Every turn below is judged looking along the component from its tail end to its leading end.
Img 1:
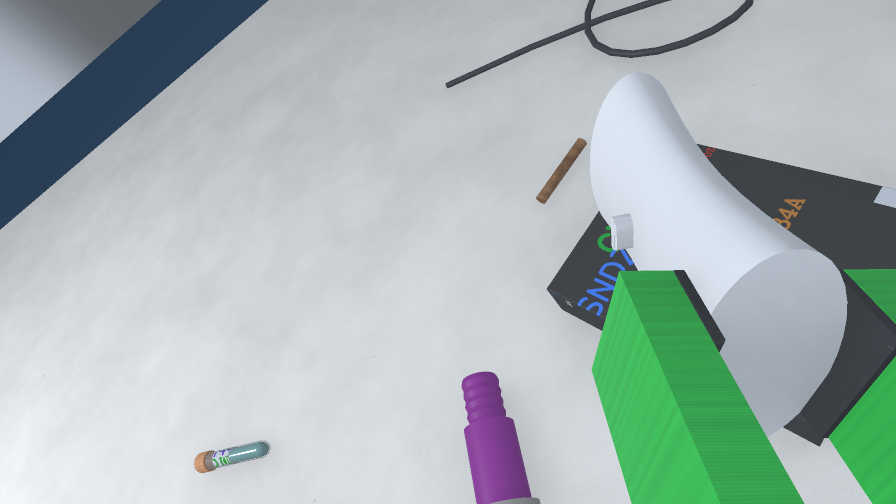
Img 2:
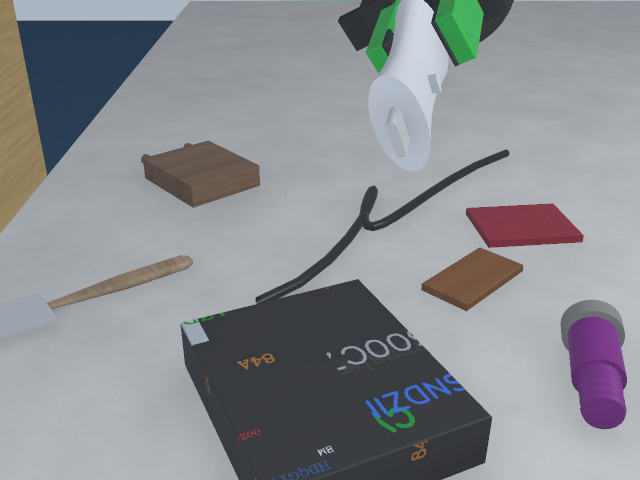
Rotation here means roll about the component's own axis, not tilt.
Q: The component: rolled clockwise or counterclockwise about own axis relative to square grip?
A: counterclockwise

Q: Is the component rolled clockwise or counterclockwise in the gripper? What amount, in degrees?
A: counterclockwise, 13 degrees

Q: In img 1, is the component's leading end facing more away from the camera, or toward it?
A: away
